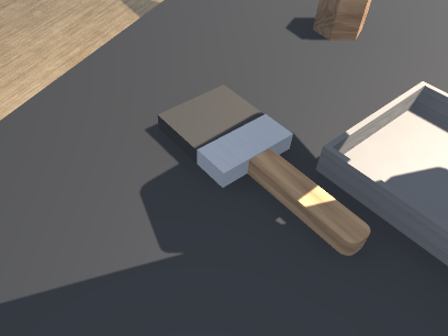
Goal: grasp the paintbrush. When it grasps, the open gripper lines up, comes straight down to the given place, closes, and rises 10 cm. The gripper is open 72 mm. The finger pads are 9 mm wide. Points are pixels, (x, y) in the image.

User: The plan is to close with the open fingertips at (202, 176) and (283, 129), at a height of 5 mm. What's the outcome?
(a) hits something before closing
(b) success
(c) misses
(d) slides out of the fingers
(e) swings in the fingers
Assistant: b
